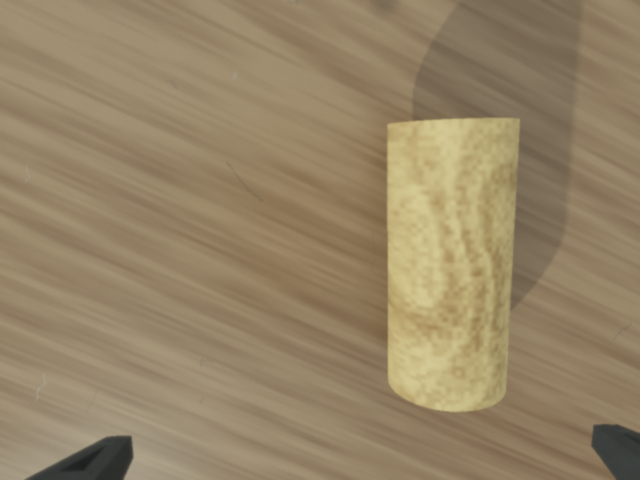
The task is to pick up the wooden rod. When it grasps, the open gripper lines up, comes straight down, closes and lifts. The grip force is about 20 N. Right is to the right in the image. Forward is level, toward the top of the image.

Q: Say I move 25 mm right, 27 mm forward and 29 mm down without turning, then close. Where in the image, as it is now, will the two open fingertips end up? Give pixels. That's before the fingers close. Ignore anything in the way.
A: (266, 279) and (634, 272)

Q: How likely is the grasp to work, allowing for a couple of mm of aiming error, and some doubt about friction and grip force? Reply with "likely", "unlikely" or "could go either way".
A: unlikely
